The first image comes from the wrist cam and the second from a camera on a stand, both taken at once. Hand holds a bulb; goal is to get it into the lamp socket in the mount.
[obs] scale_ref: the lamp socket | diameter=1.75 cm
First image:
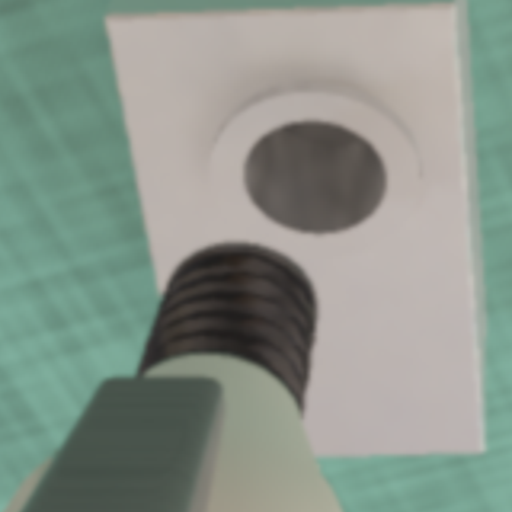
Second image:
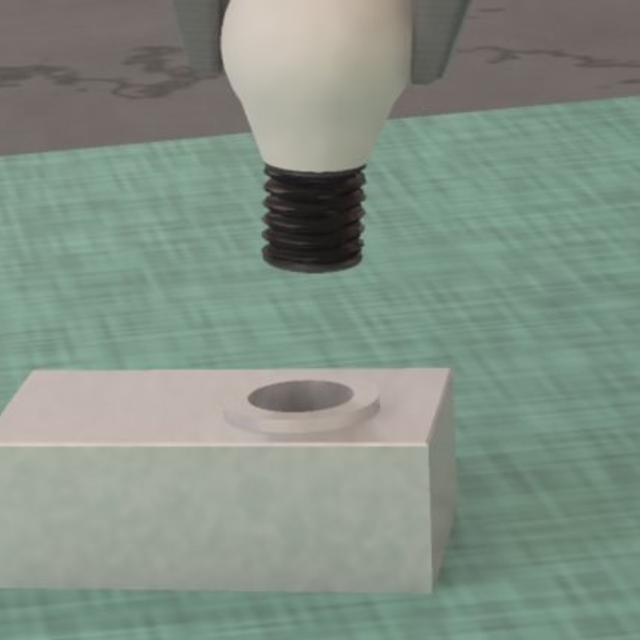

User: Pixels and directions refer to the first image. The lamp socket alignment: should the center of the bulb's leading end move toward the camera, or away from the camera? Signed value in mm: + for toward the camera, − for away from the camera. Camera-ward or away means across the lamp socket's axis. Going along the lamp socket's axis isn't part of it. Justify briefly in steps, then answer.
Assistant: The first image: leading end at (242, 301), lamp socket at (315, 178)
The second image: leading end at (312, 260), lamp socket at (300, 396)
Let g be the gap along the axis, d the offset away from the first image's camera, and s the offset to the right in the first image
s ≈ -5.3 mm
In the first image it looks 13.5 mm out along the axis: 0.65 g + 0.76 d + 0.02 s = 13.5
In the second image it looks 22.1 mm out along the axis: 0.95 g + 0.12 d - 0.28 s = 22.1
Solving: g = 21.8 mm, d = -0.7 mm
So: -0.7
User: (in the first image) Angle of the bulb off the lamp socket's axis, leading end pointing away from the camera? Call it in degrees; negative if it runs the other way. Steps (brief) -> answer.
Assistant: Leading end at (242, 301)
10 mm back along its center line: (225, 371)
If it were straight, that would be at (225, 376)
The difference has a component of 5.2 px toward the camera
At about 7.29 px/mm, that's 5.2 / 7.29 = 0.7 mm
Its rear end leans asin(0.7 / 10) = 4° that way, so its leading end points away from the camera
So: 4
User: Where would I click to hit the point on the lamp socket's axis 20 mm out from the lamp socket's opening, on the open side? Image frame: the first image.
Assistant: (293, 302)
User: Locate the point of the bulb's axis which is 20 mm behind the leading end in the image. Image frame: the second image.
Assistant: (315, 140)
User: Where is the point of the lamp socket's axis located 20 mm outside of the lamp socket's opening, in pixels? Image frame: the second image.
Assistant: (295, 278)
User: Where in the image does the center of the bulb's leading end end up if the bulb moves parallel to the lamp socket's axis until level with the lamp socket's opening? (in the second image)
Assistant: (317, 386)
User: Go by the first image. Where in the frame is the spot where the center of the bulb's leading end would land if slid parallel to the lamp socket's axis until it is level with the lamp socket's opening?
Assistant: (272, 166)
